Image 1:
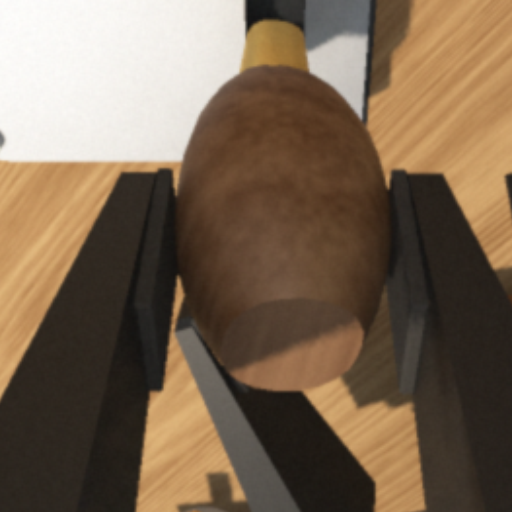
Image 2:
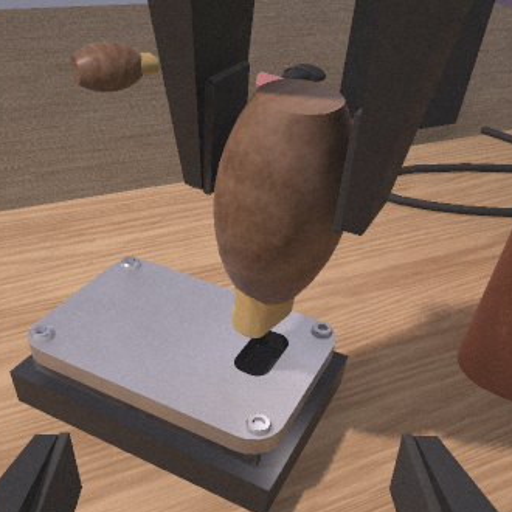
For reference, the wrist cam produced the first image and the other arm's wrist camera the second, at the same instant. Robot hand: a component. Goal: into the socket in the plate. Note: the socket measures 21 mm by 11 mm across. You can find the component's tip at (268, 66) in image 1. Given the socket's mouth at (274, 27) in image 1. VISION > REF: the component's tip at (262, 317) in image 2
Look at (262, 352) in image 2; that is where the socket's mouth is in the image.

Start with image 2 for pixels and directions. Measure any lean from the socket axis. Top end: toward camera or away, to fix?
away
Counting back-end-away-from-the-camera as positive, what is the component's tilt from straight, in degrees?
-3.0 degrees
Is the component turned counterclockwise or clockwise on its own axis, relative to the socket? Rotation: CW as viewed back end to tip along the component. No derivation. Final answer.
Clockwise
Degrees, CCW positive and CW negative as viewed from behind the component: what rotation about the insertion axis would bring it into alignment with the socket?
11.1°
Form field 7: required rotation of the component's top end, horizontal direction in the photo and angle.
Left, 2.7°
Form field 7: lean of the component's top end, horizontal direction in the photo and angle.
Right, 2.7°
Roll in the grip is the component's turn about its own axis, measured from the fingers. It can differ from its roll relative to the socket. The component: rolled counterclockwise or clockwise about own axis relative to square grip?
Clockwise
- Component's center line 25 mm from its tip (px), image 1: (276, 164)
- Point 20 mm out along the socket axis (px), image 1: (273, 90)
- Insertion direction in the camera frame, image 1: [0.01, -0.59, 0.81]
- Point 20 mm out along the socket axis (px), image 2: (268, 294)
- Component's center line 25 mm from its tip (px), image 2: (276, 238)
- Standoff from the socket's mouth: 12.4 mm
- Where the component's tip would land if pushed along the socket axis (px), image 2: (258, 351)
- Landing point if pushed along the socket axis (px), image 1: (269, 29)
